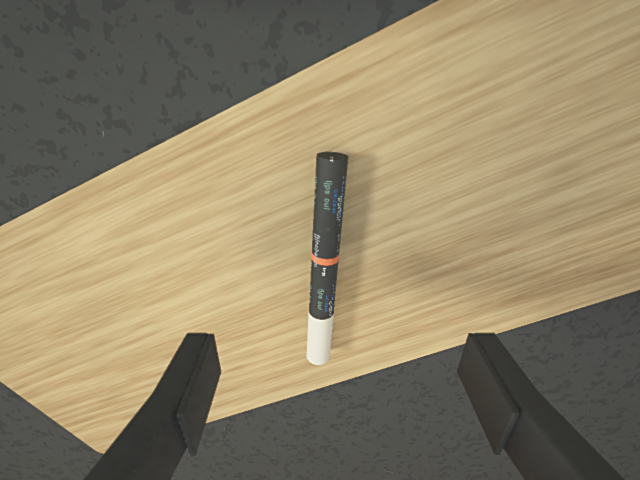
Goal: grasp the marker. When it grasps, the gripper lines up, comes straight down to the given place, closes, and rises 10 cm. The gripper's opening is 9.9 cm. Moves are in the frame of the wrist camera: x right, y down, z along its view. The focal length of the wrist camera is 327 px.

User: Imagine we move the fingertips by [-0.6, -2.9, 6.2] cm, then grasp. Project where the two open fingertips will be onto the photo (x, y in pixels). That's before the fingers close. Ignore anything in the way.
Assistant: [240, 268] and [406, 268]

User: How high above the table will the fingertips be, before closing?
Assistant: 0.8 cm

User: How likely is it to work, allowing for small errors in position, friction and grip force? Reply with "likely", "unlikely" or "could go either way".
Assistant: likely

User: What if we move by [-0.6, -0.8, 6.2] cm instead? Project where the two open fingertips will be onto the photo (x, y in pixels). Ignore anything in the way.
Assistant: [241, 303] and [406, 303]

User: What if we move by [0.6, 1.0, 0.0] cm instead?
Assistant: [233, 377] and [476, 376]

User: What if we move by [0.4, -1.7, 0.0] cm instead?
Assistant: [228, 311] and [471, 311]

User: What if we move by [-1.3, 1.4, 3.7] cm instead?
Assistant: [214, 354] and [405, 354]
